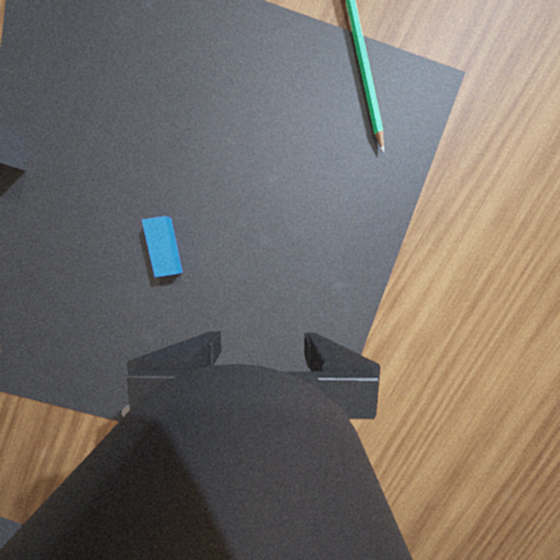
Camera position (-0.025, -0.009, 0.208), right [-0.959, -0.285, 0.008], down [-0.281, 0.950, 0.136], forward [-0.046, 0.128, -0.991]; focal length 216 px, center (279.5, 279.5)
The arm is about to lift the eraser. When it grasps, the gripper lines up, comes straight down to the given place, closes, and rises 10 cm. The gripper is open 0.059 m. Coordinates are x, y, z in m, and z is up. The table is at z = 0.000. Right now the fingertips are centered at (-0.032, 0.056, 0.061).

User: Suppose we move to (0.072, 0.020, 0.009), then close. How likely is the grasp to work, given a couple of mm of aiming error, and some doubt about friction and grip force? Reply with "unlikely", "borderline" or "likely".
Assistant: borderline

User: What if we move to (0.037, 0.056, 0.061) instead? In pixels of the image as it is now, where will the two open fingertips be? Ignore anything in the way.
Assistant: (125, 314) and (210, 316)

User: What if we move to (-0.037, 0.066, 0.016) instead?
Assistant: (235, 332) and (299, 333)
